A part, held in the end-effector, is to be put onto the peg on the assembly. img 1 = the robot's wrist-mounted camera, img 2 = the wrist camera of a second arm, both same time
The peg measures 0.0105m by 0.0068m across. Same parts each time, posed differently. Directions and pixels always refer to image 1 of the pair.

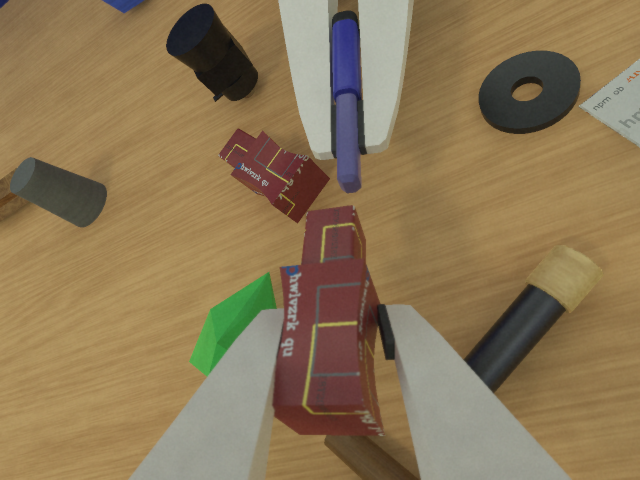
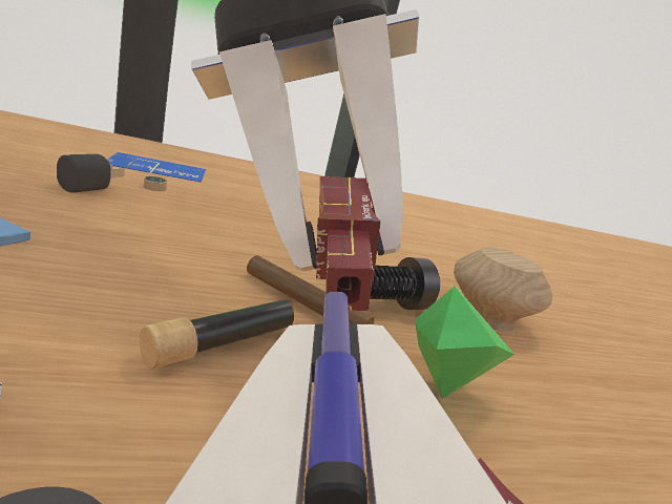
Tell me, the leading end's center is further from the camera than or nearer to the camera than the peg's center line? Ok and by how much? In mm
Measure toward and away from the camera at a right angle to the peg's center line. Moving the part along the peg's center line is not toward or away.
1.6 mm further
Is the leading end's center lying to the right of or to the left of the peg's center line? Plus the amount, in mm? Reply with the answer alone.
3.9 mm left
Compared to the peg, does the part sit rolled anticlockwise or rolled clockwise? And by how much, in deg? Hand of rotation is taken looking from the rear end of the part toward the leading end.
2° anticlockwise
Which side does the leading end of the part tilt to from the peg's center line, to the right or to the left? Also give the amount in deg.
3° right
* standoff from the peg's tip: 12.6 mm

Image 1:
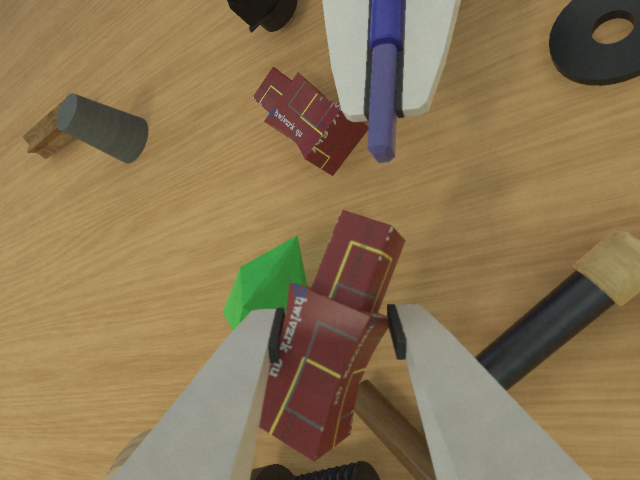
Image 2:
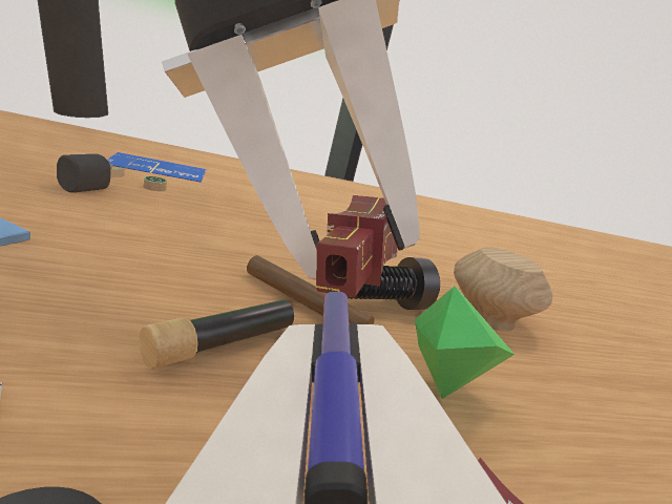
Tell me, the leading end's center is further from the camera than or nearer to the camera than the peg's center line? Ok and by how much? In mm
2.8 mm nearer
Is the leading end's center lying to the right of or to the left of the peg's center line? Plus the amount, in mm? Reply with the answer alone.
0.7 mm left
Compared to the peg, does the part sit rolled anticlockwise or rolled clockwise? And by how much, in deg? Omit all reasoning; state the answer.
1° anticlockwise
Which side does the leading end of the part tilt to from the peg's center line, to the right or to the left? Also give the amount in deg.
18° right
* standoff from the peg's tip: 20.4 mm
